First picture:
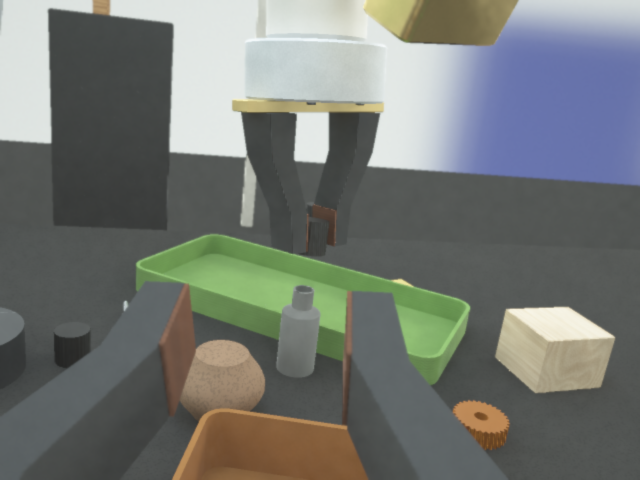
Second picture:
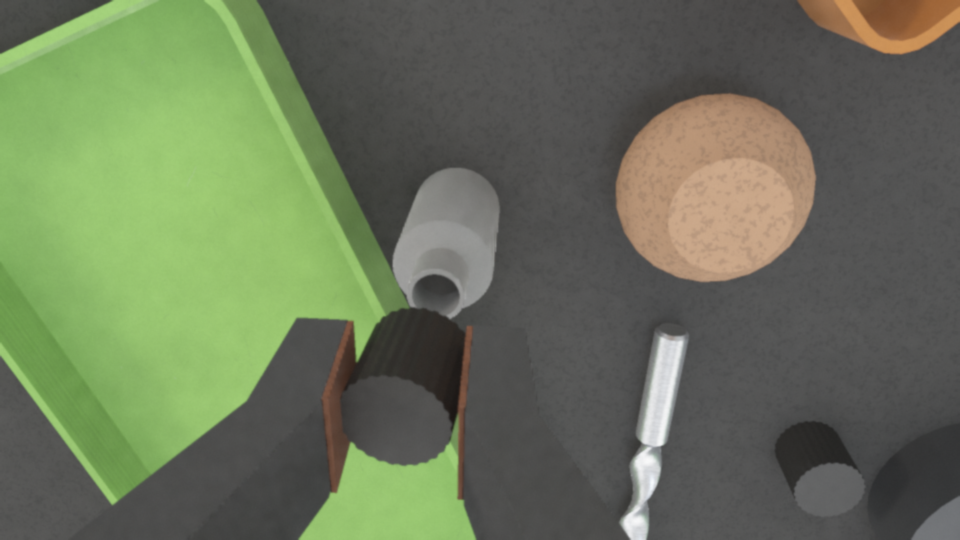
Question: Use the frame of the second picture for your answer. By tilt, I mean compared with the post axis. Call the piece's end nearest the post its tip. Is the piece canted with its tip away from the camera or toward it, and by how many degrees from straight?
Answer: Tip toward the camera, 7°

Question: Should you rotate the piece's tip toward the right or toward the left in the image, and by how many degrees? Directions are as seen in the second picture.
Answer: Toward the left, 4°
